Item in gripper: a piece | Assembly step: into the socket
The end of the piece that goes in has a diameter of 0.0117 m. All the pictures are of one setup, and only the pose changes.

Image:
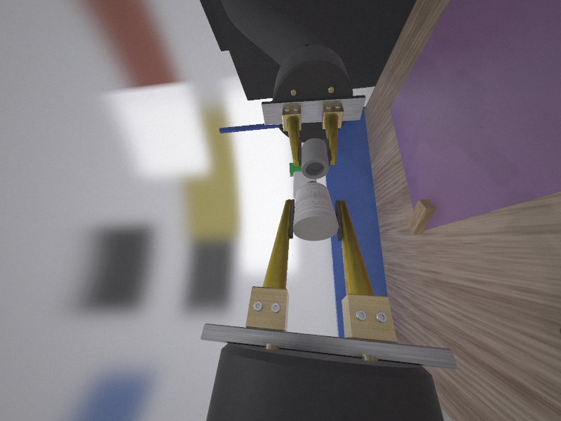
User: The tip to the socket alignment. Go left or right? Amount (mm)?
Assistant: right, 3.2 mm

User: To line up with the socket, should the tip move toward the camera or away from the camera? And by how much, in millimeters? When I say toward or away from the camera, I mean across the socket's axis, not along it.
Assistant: toward, 5.9 mm

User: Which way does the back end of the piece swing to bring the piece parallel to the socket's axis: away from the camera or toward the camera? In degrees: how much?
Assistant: away, 2.2°
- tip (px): (311, 186)
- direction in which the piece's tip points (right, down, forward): [0.03, -0.78, 0.62]

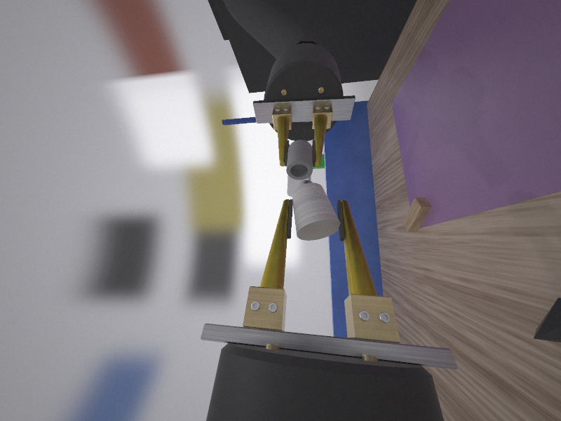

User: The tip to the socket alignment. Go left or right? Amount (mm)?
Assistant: left, 4.5 mm

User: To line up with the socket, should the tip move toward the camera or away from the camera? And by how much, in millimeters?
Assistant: toward, 0.9 mm

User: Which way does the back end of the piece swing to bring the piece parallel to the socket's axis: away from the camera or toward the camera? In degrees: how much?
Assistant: toward, 2.2°
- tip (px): (305, 185)
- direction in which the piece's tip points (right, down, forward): [-0.16, -0.83, 0.53]

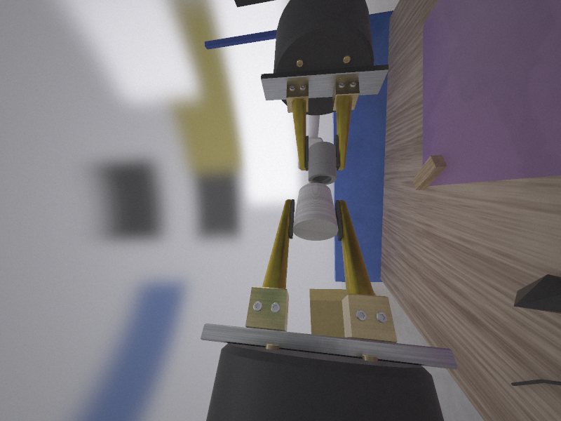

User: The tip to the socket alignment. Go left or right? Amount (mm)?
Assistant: right, 5.3 mm

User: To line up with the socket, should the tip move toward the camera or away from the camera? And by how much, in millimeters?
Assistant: toward, 1.3 mm

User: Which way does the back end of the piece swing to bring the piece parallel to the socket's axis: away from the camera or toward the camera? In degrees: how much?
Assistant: away, 18.4°
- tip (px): (314, 185)
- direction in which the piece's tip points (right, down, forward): [0.09, -0.83, 0.55]

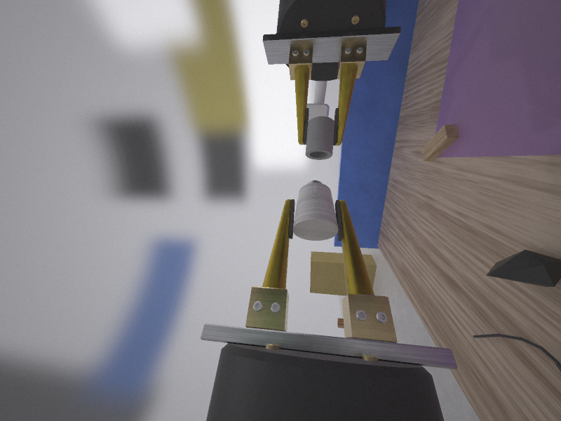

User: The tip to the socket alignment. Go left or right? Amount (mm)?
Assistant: right, 1.3 mm

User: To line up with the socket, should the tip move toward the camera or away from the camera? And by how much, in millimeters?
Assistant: away, 3.2 mm

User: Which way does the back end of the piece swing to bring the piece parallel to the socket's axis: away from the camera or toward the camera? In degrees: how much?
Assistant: away, 28.7°
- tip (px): (314, 185)
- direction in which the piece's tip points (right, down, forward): [0.09, -0.83, 0.55]
